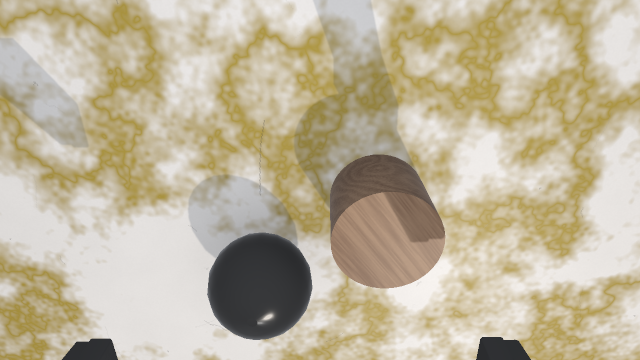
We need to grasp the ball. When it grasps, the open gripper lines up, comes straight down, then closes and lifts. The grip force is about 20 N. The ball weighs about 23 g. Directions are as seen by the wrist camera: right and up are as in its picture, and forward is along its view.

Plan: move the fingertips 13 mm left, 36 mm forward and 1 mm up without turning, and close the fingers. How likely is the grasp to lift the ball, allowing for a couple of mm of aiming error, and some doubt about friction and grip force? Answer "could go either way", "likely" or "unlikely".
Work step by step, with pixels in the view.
Open fingertips: [132, 313] and [404, 312]
Their height above the table: 36 mm
Way in: clear.
The fingers overlap it by 6 mm from their tips.
They meet a corner or a slope.
That's too steep for friction to hold.
Answer: unlikely

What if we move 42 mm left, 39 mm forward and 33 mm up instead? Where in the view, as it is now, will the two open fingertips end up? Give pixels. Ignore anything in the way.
[62, 230] and [327, 227]
